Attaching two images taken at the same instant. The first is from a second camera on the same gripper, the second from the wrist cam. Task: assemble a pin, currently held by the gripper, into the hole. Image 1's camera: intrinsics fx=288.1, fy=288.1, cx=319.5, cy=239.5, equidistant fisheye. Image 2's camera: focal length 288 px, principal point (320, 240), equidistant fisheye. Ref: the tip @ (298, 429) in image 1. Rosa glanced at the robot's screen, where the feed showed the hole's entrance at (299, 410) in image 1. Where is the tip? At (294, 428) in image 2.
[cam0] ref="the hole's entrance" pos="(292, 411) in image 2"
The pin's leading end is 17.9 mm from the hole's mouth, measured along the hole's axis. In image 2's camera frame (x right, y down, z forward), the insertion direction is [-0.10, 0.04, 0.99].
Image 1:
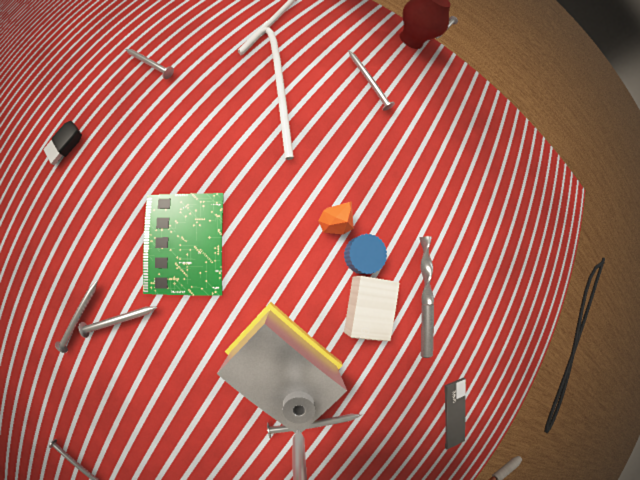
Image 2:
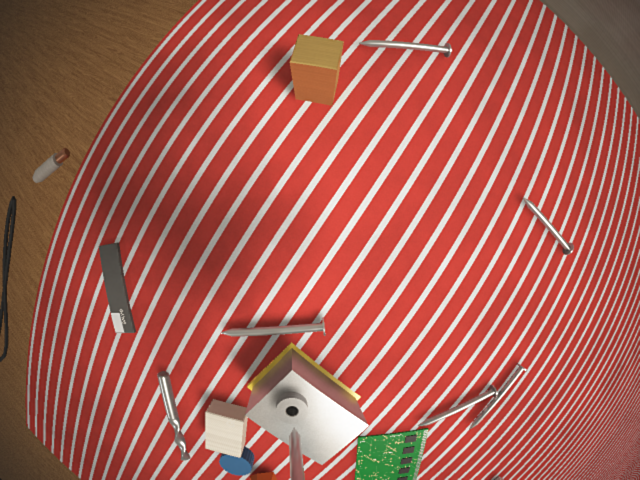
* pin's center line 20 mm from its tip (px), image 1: (299, 453)
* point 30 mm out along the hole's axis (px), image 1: (301, 442)
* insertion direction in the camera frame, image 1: [-0.10, 0.04, 0.99]
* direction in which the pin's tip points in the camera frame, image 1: [-0.08, 0.03, 1.00]
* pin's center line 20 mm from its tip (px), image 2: (295, 451)
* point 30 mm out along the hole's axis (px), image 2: (292, 443)
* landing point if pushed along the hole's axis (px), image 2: (293, 410)
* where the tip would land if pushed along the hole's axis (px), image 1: (297, 411)

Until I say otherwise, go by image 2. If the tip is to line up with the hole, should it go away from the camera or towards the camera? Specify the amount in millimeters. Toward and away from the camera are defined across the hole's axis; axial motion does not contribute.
0.7 mm away

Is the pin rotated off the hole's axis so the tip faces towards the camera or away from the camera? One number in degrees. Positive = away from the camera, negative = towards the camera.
+1
